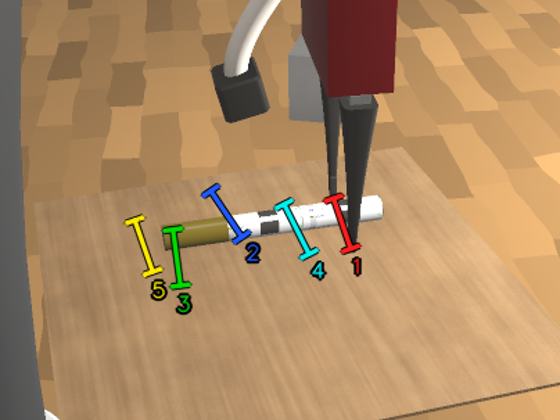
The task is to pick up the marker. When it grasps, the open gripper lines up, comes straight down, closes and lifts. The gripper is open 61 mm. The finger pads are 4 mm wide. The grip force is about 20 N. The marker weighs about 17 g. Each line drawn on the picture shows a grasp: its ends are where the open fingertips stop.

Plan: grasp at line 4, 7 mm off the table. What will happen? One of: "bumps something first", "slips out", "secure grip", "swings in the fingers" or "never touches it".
secure grip
